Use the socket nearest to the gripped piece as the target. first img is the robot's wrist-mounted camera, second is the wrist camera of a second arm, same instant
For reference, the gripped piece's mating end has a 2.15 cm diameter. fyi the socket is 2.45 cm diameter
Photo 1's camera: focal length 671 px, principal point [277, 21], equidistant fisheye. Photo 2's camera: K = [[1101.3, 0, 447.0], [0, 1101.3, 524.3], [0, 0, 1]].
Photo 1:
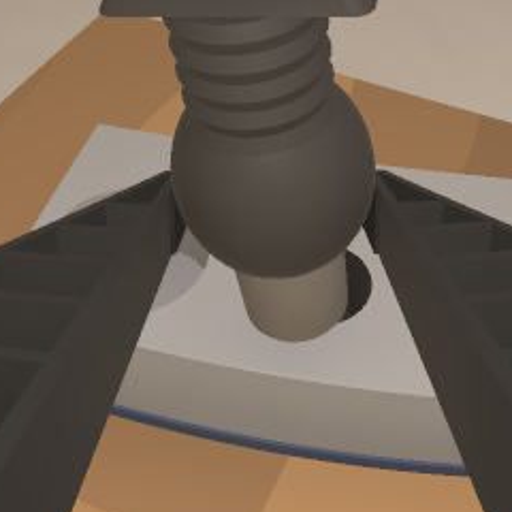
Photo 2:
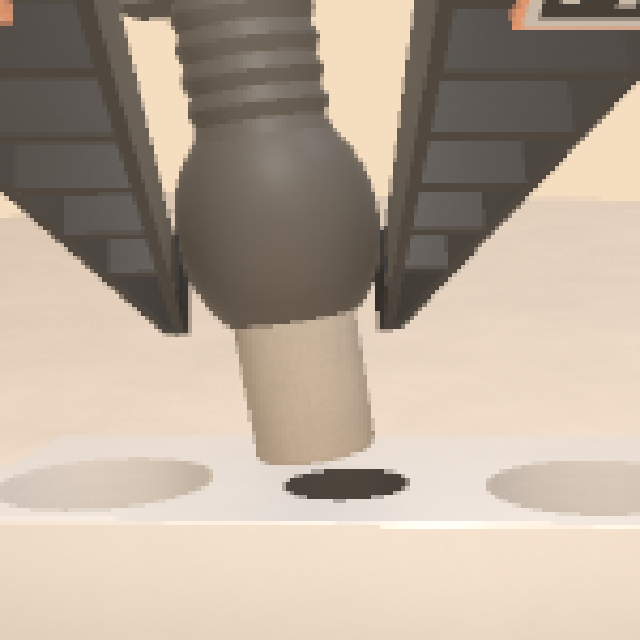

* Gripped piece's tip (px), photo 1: [296, 301]
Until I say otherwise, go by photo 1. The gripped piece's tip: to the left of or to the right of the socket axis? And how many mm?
Left, 4.7 mm
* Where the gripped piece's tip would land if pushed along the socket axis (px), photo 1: [296, 326]
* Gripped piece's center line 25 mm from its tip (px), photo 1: [283, 225]
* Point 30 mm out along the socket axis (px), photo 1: [325, 193]
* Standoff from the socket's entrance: 9.7 mm
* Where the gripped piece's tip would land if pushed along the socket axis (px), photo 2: [319, 501]
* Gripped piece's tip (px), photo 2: [316, 449]
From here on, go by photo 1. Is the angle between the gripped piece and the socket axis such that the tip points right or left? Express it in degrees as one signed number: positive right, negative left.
+7
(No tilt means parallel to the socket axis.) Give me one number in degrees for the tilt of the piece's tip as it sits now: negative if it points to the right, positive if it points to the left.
-7°
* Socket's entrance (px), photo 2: [346, 483]
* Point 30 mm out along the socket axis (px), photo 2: [340, 327]
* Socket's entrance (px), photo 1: [319, 282]
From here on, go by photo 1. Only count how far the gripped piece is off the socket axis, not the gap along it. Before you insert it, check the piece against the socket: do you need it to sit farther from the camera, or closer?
Farther
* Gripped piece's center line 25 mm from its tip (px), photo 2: [293, 311]
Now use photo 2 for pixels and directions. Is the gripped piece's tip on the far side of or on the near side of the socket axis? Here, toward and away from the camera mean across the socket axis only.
Near side
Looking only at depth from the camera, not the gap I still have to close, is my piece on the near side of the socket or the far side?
It's on the near side.
